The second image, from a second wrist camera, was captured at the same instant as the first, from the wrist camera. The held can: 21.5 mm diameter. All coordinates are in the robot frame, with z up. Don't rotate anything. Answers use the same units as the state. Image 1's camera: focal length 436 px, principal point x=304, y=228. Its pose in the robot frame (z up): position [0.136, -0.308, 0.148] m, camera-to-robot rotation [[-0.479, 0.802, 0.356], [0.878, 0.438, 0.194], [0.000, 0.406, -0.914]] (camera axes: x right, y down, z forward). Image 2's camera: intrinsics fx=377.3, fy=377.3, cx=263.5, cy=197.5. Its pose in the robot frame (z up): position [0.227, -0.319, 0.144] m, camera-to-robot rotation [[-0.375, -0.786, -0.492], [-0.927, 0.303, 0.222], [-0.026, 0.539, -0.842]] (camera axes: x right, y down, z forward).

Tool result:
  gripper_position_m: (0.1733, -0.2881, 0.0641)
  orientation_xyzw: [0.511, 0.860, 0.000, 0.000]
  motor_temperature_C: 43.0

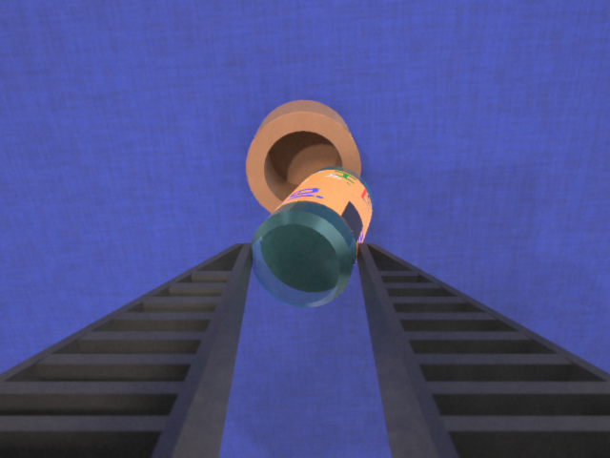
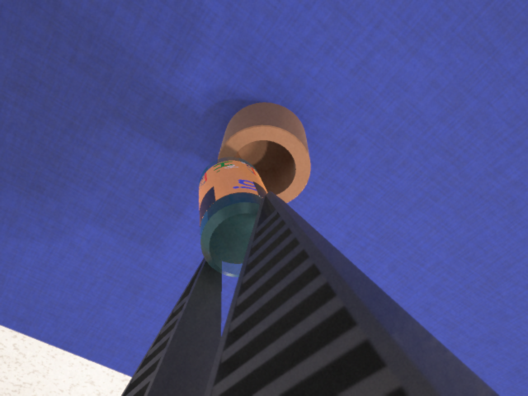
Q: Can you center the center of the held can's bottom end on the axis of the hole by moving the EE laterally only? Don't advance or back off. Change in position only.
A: (-0.0019, -0.0120, 0.0000)
